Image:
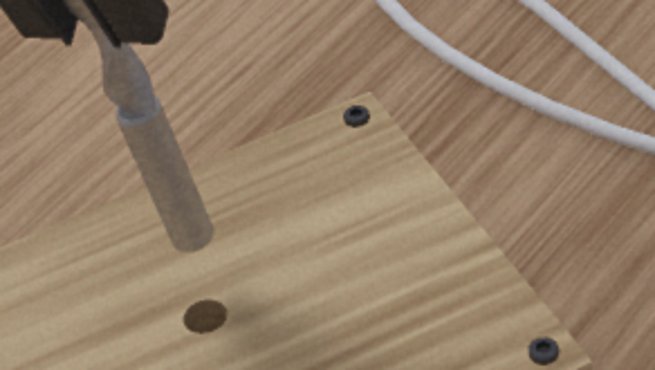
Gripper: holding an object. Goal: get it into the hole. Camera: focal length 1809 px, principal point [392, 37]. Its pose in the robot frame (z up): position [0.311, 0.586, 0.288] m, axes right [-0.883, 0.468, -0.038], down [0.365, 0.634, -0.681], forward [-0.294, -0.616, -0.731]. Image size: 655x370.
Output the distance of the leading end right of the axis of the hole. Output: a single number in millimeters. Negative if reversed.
1.4
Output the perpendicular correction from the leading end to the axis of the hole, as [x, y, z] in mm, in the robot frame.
[2.3, 3.8, 0.6]
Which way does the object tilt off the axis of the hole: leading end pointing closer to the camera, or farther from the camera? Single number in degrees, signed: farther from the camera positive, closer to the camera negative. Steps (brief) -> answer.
Leading end at [194, 238]
30 mm back along its center line: [137, 108]
If it were straight, that would be at [159, 101]
The difference has a component of 0.7 px closer to the camera
At about 4.18 px/mm, that's 0.7 / 4.18 = 0.2 mm
Its tail end leans asin(0.2 / 30) = 0° that way
Final answer: 0
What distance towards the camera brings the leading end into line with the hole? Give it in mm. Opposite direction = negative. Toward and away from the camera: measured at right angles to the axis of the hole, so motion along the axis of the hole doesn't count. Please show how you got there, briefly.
Leading end at [194, 238], hole at [205, 316]
Gap along the axis ≈ 13.8 mm
Pushed straight in, it lands at [208, 296]
Its miss has a component of 18.5 px farther from the camera
Scale that way ≈ 4.35 px/mm
Offset = 18.5 / 4.35 = 4.3 mm
Final answer: 4.3
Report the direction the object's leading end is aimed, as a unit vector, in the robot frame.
[-0.11, 0.17, -0.98]
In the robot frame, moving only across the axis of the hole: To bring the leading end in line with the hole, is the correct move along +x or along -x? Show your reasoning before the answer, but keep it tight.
Move right ≈ -1.4 mm, along [-0.98, 0.21, 0.03]
Move farther from the camera ≈ -4.3 mm, along [-0.21, -0.97, -0.15]
x: -1.4 × -0.98 + -4.3 × -0.21 = 2.3 mm
Final answer: +x
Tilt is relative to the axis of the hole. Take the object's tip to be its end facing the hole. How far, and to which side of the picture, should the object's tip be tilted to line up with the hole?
7° to the left
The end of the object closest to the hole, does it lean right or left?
It leans right.
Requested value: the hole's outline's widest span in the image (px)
46
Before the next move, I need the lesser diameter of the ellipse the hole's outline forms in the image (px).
33
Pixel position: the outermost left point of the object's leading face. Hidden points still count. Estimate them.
[177, 244]
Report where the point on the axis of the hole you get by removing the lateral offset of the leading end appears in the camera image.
[190, 258]
